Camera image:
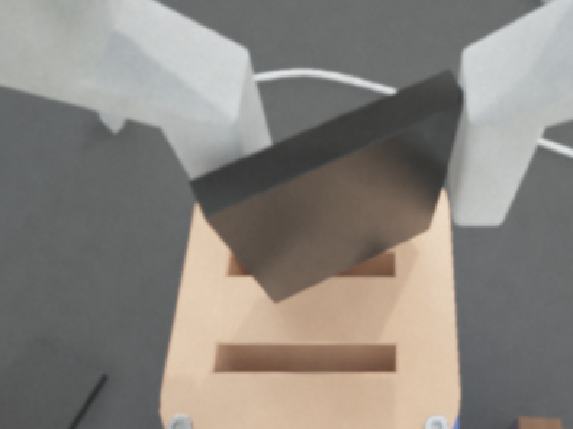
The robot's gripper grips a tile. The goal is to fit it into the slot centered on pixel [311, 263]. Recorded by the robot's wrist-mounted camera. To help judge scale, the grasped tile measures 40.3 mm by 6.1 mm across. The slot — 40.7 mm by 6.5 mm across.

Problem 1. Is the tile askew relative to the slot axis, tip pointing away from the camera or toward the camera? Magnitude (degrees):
10.3° away

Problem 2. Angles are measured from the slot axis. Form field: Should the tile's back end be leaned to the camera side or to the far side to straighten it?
The back end should be leaned 10.3° to the far side.

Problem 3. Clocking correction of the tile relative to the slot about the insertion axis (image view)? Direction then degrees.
CW 26.8 deg

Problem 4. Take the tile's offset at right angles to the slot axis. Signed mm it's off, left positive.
-9.1 mm

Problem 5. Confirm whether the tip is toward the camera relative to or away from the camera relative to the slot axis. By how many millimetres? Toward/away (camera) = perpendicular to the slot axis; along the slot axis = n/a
2.0 mm toward

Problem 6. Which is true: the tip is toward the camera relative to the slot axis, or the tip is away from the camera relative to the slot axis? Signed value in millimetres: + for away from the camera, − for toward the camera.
-2.0

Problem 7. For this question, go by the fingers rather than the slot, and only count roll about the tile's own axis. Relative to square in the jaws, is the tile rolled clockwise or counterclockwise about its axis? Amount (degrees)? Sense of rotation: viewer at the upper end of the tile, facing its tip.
26.6° counterclockwise
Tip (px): (348, 255)
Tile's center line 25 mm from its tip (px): (344, 223)
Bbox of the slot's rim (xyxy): [226, 251, 395, 275]
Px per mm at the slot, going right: 4.1
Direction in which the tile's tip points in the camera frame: [-0.02, 0.35, 0.94]
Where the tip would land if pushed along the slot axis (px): (349, 263)
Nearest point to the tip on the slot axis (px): (309, 255)
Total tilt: 10.3°
